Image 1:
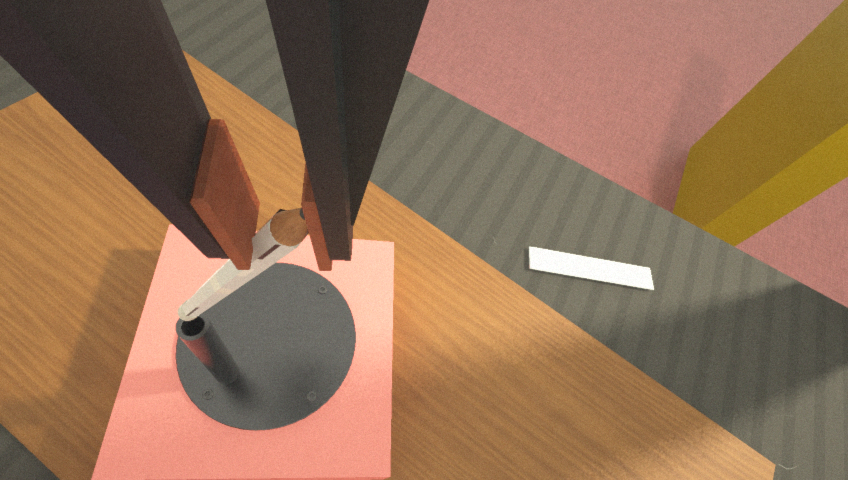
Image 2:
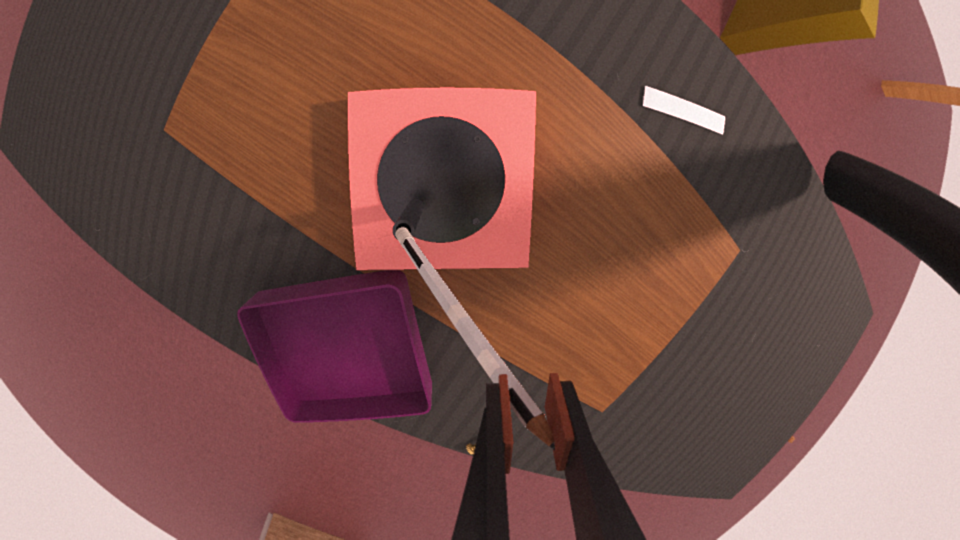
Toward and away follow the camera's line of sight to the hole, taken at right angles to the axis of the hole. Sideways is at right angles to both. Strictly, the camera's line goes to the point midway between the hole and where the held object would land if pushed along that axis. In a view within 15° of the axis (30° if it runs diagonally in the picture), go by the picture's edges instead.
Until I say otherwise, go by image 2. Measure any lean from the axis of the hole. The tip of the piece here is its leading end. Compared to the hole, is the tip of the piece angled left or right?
Left.

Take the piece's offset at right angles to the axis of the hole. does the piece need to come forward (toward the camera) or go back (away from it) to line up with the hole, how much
back, 1.6 mm

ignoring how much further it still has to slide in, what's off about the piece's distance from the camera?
it's too close

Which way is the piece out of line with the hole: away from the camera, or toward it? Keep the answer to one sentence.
It is out of line toward the camera.
